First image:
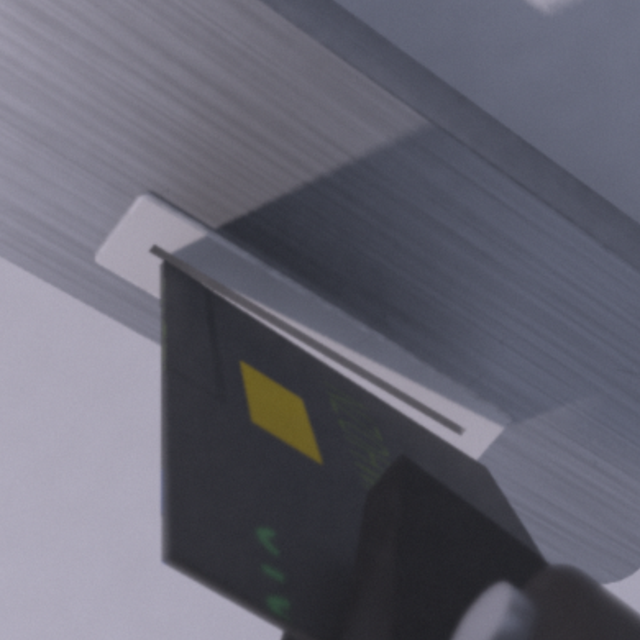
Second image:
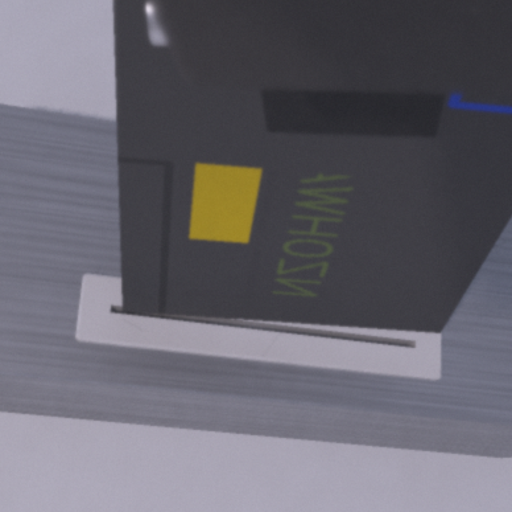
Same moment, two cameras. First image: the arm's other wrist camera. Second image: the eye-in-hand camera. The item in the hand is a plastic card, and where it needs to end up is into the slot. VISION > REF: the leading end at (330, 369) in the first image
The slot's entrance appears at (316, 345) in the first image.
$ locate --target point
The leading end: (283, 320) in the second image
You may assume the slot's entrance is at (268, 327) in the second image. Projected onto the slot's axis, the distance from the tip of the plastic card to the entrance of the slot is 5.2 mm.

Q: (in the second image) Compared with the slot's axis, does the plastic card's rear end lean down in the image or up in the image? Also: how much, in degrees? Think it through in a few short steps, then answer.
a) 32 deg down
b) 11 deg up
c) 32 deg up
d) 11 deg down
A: Leading end at (283, 320)
50 mm back along its center line: (331, 155)
If it were straight, that would be at (384, 224)
The difference has a component of 68.6 px up in the image
At about 7.41 px/mm, that's 68.6 / 7.41 = 9.3 mm
Its rear end leans asin(9.3 / 50) = 11° that way, so its leading end points down in the image
Answer: b
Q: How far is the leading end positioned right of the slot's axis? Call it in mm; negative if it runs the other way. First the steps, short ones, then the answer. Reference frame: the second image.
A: Leading end at (283, 320), slot at (268, 327)
Gap along the axis ≈ 5.2 mm
Pushed straight in, it lands at (276, 327)
Its miss has a component of 7.8 px right
Scale that way ≈ 5.61 px/mm
Offset = 7.8 / 5.61 = 1.4 mm
Answer: 1.4
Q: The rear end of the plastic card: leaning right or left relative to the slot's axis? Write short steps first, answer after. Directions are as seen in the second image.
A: Leading end at (283, 320)
50 mm back along its center line: (331, 155)
If it were straight, that would be at (384, 224)
The difference has a component of 48.5 px left
At about 7.58 px/mm, that's 48.5 / 7.58 = 6.4 mm
Its rear end leans asin(6.4 / 50) = 7° that way, so its leading end points right
Answer: Left
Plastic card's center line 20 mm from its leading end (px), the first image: (351, 420)
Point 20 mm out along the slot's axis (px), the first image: (336, 425)
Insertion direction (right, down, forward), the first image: [-0.18, -0.43, 0.89]
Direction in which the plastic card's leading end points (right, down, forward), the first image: [-0.18, -0.21, 0.96]
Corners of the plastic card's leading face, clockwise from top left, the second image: (131, 307), (432, 328), (432, 333), (130, 312)
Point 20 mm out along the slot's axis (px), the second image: (298, 297)
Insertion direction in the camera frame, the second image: [-0.26, 0.31, 0.92]
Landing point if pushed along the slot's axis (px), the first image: (325, 350)
